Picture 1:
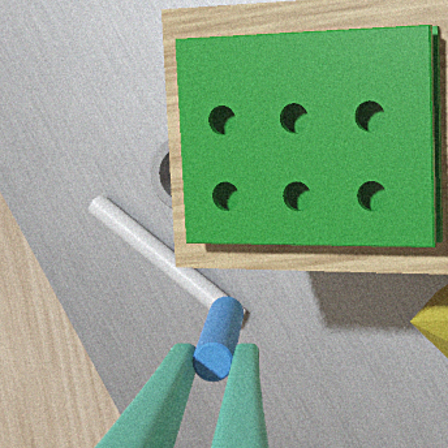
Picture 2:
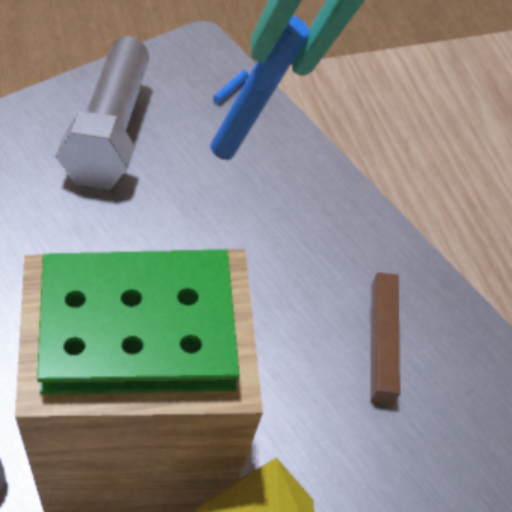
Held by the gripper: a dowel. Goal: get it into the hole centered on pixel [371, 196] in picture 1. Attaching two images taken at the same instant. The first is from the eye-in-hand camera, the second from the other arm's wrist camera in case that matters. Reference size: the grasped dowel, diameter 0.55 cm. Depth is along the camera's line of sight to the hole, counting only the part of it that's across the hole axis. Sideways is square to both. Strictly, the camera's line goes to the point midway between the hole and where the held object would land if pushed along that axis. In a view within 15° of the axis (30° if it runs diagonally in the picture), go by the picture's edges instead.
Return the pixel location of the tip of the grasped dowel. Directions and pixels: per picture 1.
(226, 312)

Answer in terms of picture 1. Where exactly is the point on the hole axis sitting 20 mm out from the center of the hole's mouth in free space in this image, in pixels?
(347, 206)

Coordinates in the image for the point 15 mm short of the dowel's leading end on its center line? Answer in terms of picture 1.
(219, 337)

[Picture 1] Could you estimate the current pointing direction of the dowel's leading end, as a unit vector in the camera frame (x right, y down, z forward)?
[0.00, -0.17, 0.98]

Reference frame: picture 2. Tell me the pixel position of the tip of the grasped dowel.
(221, 150)

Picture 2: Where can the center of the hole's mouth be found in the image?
(190, 344)

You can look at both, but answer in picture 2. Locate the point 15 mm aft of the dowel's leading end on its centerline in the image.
(257, 89)

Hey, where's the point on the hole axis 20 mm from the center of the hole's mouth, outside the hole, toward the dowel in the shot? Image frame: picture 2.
(196, 305)

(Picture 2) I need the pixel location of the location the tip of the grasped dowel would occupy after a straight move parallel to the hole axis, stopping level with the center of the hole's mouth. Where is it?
(188, 369)

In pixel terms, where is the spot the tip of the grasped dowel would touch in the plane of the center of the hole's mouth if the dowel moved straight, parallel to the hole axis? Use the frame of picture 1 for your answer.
(368, 235)

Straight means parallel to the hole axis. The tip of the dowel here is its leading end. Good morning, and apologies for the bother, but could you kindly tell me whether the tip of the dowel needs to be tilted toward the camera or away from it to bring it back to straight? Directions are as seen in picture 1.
Toward

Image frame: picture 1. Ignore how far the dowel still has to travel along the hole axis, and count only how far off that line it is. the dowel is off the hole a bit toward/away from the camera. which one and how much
away, 5 mm

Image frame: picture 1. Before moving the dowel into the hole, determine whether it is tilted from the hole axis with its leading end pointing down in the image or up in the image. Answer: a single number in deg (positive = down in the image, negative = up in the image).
-9

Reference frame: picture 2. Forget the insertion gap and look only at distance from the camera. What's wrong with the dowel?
Too close to the camera.

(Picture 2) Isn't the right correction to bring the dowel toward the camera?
No
